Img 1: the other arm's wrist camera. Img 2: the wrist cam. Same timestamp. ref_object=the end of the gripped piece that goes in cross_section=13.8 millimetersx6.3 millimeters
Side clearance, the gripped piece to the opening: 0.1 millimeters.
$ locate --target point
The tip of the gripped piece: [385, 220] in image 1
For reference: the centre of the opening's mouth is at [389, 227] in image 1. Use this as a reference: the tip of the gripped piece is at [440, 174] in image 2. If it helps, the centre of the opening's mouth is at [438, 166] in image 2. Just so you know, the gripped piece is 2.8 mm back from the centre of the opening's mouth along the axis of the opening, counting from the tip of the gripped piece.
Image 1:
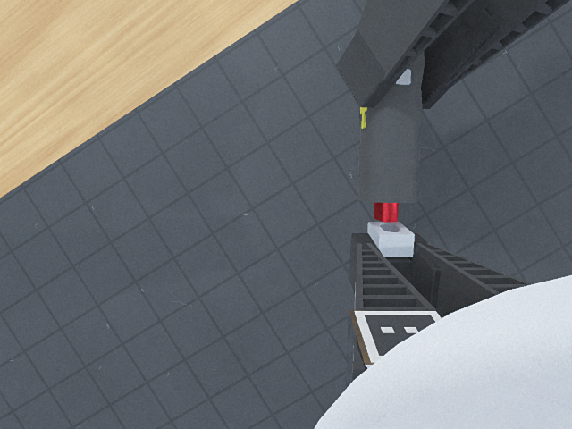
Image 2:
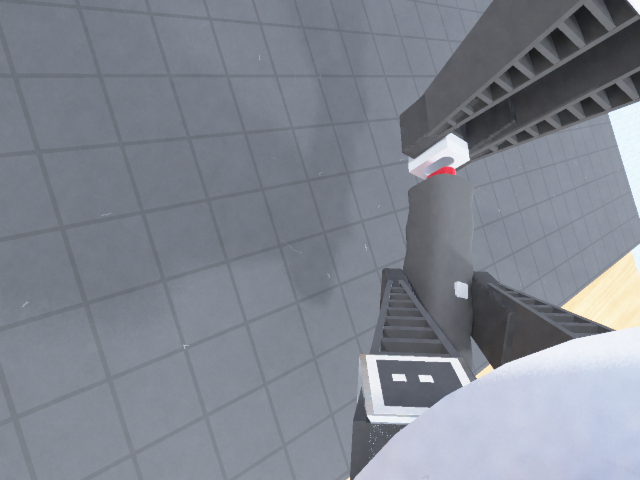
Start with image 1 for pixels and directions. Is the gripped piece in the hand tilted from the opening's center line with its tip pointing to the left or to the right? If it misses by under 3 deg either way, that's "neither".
neither

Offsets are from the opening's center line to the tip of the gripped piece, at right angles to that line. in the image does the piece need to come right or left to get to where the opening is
right

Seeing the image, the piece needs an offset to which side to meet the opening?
The right

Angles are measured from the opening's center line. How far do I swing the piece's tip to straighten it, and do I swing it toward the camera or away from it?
7°, away from the camera

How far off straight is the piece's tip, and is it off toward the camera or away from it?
7°, toward the camera

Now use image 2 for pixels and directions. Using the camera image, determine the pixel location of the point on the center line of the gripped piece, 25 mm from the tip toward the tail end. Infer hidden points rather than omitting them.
[438, 231]

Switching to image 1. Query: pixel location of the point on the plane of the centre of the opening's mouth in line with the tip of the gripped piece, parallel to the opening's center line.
[385, 227]

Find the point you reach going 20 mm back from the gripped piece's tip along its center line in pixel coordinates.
[387, 167]

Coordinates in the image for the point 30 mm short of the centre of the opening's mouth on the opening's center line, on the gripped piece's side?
[394, 147]

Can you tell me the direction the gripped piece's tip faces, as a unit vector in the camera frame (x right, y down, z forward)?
[-0.01, 0.99, 0.10]

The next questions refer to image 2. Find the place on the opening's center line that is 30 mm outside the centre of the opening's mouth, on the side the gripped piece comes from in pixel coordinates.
[443, 233]

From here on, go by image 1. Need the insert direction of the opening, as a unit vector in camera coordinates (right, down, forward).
[0.00, 0.98, 0.21]

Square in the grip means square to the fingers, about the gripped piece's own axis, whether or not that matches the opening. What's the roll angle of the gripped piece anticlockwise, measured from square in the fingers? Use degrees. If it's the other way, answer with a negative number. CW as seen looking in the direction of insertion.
-29

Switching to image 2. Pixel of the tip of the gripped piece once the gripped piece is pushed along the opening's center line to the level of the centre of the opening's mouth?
[440, 168]

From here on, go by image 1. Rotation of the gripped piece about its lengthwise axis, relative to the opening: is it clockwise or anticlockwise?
Anticlockwise
